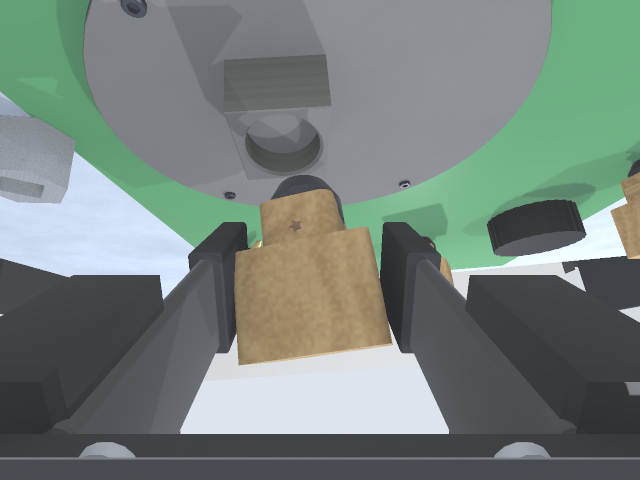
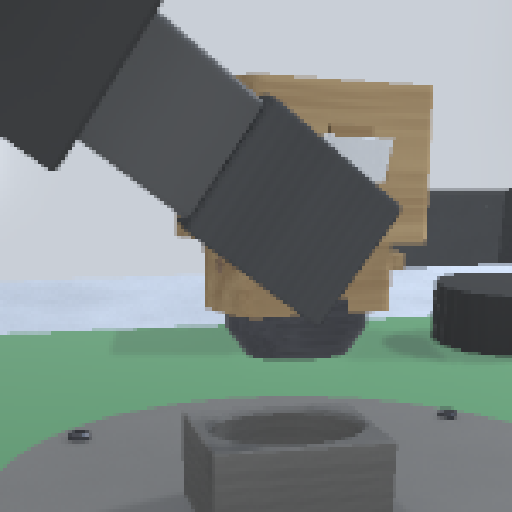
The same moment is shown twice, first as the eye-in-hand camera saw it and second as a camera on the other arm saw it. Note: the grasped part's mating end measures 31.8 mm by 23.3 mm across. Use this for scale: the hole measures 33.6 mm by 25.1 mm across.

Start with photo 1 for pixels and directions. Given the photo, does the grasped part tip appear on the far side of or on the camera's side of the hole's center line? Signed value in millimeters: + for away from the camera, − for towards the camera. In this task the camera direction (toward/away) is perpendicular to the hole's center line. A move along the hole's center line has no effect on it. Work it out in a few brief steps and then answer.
Photo 1: tip at [303, 191], hole at [283, 149]
Photo 2: tip at [297, 352], hole at [286, 425]
Let g be the gap along the axis, d the offset away from photo 1's camera, and s the offset to the right in photo 1
s ≈ 5.9 mm
In photo 1 it looks 13.8 mm out along the axis: 0.83 g + 0.55 d - 0.02 s = 13.8
In photo 2 it looks 2.0 mm across the axis (right is positive): 0.96 d - 0.27 s = 2.0
Solving: g = 14.3 mm, d = 3.7 mm
Answer: 3.7

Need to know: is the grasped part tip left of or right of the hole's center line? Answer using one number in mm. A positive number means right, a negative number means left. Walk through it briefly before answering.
Tip at [303, 191], hole at [283, 149]
Gap along the axis ≈ 14.2 mm
Pushed straight in, it lands at [301, 154]
Its miss has a component of 17.4 px right
Scale that way ≈ 2.93 px/mm
Offset = 17.4 / 2.93 = 5.9 mm
Answer: 5.9

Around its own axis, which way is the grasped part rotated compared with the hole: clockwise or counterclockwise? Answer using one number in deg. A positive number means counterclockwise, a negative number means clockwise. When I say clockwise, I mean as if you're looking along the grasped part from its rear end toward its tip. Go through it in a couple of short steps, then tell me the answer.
Across its tip, its midline runs from [279, 197] to [328, 186]
Matched to the hole, that would run from [278, 194] to [328, 188]
So it's rolled about 13° counterclockwise
Answer: 13

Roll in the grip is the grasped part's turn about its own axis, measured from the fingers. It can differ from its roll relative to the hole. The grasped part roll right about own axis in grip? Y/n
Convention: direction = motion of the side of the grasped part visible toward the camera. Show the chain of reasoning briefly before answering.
Across its tip, its midline runs from [279, 197] to [328, 186]
Square in the fingers, that would run from [278, 194] to [328, 188]
So it's rolled about 13° left
Answer: No

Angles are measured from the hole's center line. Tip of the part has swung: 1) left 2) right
1

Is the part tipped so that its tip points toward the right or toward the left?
Its tip points toward the left.

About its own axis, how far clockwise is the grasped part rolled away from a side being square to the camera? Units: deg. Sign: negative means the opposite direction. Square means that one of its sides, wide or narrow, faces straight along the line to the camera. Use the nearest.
-11
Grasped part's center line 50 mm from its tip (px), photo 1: [325, 346]
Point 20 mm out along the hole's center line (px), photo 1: [286, 203]
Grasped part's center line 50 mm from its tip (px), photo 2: [299, 97]
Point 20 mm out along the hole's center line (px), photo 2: [288, 332]
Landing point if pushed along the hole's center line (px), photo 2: [295, 417]
